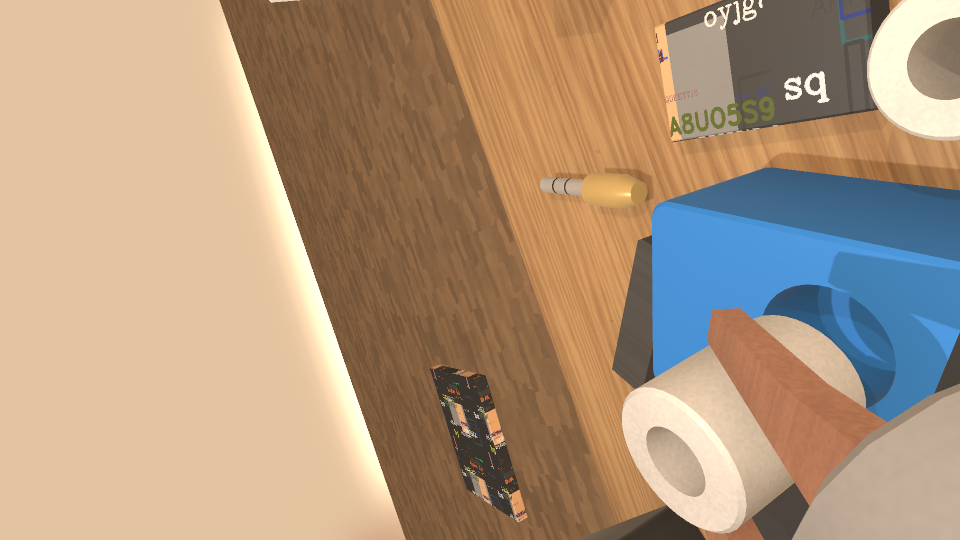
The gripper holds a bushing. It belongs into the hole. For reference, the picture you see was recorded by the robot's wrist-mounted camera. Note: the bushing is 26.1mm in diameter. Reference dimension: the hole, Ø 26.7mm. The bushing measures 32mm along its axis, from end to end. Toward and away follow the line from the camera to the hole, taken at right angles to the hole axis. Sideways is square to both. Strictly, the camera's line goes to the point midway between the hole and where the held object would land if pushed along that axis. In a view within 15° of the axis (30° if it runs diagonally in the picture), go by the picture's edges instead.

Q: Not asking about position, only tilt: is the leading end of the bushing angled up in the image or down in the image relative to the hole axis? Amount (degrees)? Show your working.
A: Leading end at [793, 378]
30 mm back along its center line: [682, 455]
If it were straight, that would be at [684, 446]
The difference has a component of 7.2 px down in the image
At about 6.59 px/mm, that's 7.2 / 6.59 = 1.1 mm
Its tail end leans asin(1.1 / 30) = 2° that way, so its leading end points up in the image
Answer: 2° up
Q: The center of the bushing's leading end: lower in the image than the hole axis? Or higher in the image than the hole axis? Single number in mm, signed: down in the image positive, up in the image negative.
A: +2.1
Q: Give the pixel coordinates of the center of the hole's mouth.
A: [821, 347]
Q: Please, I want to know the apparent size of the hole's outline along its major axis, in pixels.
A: 149
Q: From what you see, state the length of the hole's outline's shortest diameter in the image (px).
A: 109
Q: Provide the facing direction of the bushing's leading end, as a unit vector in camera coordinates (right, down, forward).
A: [0.84, -0.36, 0.40]
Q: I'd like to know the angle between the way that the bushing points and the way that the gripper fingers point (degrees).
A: 61
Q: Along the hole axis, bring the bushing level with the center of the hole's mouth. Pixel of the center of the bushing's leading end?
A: [830, 355]
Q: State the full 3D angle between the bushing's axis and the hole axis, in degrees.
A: 5
